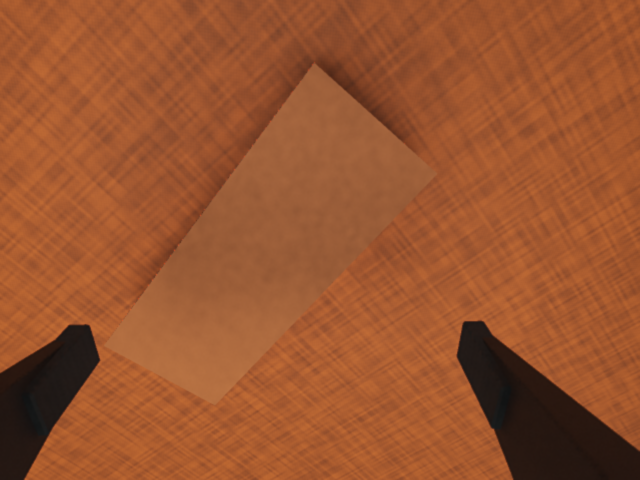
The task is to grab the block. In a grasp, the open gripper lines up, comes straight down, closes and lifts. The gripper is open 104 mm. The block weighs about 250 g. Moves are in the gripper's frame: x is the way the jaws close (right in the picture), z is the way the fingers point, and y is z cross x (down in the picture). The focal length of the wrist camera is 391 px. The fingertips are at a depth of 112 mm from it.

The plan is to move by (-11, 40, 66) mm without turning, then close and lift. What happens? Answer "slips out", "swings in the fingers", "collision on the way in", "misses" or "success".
collision on the way in

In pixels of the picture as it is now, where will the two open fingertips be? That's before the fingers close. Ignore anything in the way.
(161, 318) and (377, 316)

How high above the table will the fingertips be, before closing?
13 mm

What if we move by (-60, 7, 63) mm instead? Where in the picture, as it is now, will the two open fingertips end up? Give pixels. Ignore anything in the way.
(33, 261) and (272, 260)
